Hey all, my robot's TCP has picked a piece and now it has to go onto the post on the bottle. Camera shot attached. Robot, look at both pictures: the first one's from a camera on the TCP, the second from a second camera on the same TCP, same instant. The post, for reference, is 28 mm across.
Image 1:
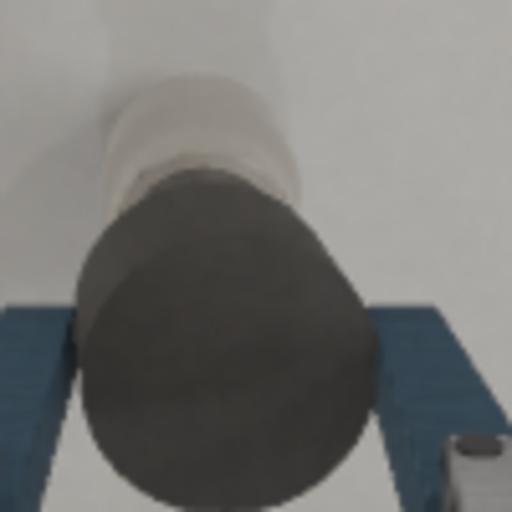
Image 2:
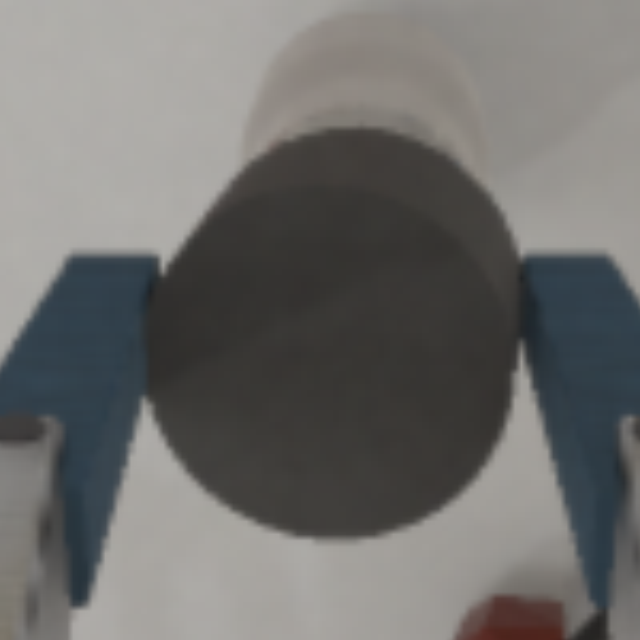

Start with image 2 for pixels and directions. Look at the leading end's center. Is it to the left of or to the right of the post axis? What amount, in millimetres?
Left, 0.1 mm
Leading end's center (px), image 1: (206, 310)
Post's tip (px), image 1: (203, 244)
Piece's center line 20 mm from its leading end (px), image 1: (227, 366)
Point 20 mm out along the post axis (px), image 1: (205, 285)
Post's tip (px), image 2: (361, 221)
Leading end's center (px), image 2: (357, 289)
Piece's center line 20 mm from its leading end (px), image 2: (331, 353)
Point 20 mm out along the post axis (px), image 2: (358, 271)

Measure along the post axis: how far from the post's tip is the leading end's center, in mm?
Hard to tell at this size: about 11 to 33 mm. A closer look would settle it.
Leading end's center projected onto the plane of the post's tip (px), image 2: (361, 215)
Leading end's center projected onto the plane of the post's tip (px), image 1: (203, 249)
